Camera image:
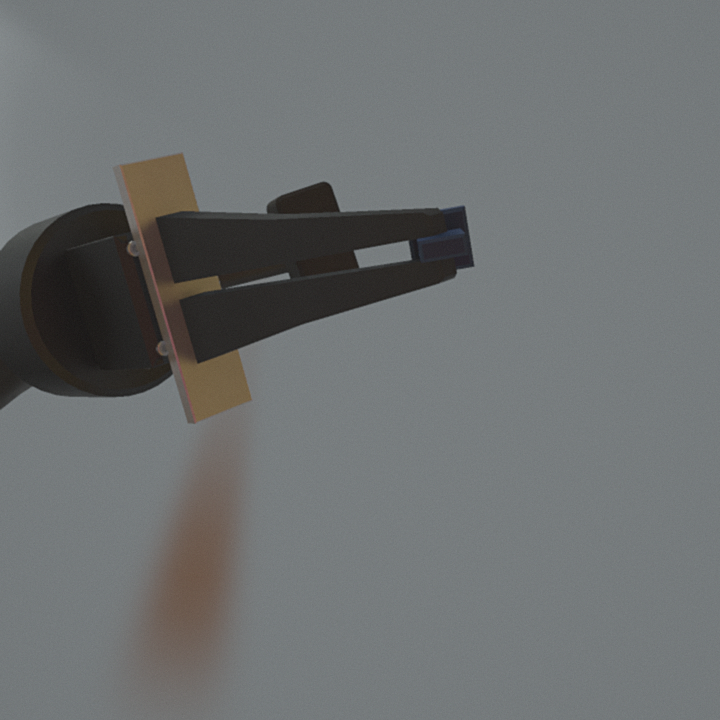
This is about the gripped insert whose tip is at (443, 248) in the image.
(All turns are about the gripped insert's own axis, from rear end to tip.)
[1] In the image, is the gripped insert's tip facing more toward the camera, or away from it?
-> toward
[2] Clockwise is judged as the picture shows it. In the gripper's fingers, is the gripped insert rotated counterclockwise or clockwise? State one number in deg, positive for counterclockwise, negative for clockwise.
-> -4.2
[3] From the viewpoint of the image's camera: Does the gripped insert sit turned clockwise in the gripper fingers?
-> yes
